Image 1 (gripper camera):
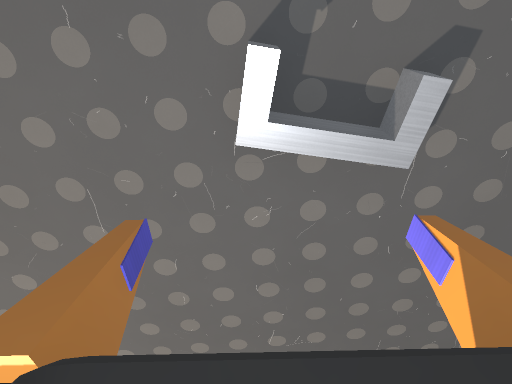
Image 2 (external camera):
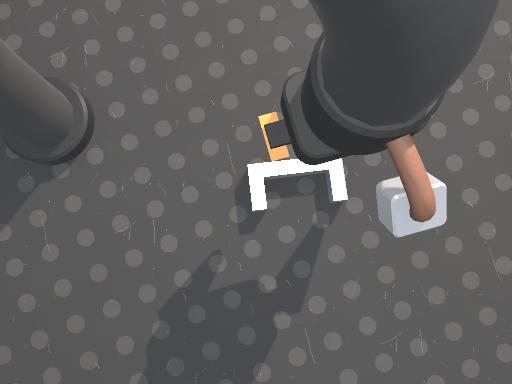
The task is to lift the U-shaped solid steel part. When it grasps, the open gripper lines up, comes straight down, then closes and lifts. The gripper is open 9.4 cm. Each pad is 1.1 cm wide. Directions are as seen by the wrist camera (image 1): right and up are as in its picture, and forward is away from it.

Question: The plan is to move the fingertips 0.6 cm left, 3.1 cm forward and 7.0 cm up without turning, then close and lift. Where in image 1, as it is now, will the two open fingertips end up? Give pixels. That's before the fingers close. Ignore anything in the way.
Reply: (161, 72) and (360, 70)

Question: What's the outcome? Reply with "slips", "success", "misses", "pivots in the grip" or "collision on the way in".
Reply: success

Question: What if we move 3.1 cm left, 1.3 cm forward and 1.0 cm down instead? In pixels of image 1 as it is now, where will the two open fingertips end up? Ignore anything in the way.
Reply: (85, 249) and (316, 245)

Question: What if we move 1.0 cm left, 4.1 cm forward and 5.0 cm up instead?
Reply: (160, 120) and (345, 118)
